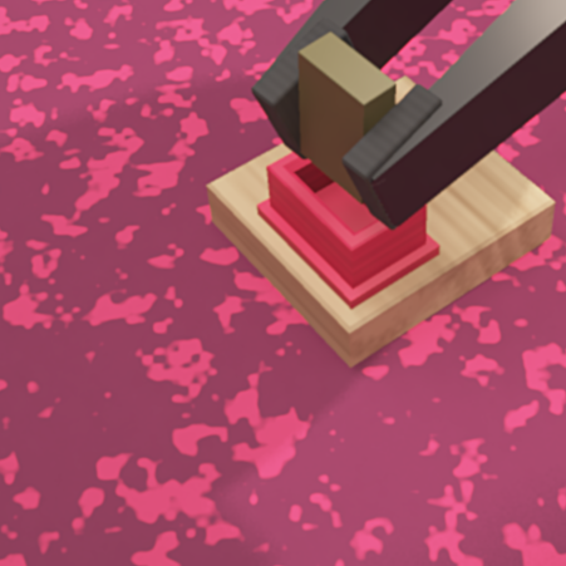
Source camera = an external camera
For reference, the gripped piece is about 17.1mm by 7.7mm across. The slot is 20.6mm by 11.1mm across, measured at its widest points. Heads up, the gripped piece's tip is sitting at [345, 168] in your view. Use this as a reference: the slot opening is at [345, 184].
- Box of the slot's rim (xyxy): [292, 142, 400, 228]
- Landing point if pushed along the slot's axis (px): [347, 207]
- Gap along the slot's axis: 11.0 mm
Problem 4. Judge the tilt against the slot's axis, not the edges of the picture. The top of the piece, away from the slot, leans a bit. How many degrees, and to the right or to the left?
2° to the right
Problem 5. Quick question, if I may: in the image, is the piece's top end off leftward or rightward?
It is off 2° rightward.
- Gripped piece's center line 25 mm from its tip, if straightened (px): [342, 70]
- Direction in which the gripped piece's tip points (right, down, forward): [-0.03, 0.63, 0.78]
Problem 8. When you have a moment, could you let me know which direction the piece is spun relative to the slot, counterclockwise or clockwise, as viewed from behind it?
Counterclockwise
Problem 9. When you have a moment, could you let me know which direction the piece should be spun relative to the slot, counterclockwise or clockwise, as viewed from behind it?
Clockwise
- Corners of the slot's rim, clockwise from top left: [292, 167], [336, 142], [400, 201], [355, 228]
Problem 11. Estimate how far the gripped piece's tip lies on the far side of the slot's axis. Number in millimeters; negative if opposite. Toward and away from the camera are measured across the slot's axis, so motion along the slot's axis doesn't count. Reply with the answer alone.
-6.2
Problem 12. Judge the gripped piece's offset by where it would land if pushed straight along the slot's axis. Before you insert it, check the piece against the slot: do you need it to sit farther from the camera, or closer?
Farther
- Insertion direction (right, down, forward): [0.00, 0.66, 0.75]
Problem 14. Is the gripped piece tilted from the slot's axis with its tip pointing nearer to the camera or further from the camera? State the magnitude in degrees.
Further, 2°
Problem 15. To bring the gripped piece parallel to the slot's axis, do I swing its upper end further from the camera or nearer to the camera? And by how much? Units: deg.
Further, 2°
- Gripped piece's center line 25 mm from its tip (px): [346, 74]
